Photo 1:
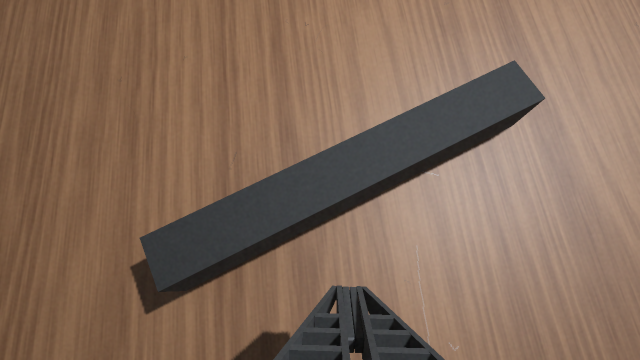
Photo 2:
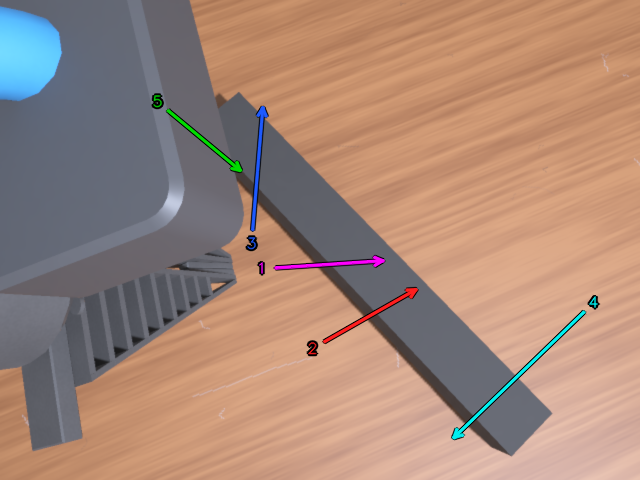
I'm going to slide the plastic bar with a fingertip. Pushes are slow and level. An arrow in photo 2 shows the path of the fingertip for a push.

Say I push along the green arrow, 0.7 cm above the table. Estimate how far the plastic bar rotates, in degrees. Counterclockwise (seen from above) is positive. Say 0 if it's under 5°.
0
